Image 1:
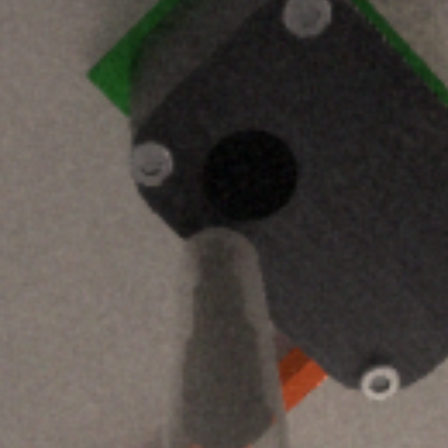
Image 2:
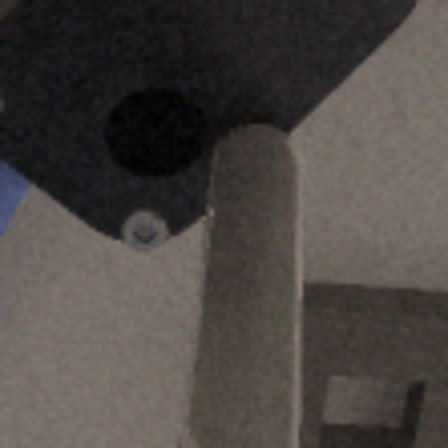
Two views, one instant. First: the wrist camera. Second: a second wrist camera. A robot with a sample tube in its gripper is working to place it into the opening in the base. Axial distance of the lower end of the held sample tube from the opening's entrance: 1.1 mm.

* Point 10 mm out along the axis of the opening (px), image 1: (256, 198)
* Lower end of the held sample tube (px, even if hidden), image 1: (217, 266)

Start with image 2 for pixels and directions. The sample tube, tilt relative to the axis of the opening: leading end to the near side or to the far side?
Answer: Near side

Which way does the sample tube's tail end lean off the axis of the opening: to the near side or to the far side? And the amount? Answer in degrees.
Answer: 2.9° to the far side
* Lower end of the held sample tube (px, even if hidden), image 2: (258, 160)

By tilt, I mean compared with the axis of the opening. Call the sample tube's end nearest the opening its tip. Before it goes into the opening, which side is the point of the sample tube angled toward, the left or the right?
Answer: It's angled toward the right.

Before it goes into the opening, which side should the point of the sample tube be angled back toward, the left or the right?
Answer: It should be angled back toward the left.
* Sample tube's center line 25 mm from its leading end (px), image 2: (251, 256)
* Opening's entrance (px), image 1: (250, 176)
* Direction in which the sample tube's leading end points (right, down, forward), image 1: [0.04, -0.30, 0.95]
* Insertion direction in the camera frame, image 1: [-0.02, -0.42, 0.91]

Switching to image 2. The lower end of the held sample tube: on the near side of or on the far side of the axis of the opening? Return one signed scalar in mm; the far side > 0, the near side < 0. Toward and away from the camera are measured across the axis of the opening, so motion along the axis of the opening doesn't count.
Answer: 6

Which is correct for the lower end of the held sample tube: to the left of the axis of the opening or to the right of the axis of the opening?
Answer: Right

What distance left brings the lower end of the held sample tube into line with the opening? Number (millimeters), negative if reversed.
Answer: 14
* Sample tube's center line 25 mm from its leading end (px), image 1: (219, 315)
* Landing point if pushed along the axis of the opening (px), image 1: (216, 264)
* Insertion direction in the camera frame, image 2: [-0.01, -0.39, 0.92]
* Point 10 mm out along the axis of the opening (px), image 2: (158, 164)
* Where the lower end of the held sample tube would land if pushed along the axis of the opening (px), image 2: (257, 157)
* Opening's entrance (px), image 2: (155, 133)
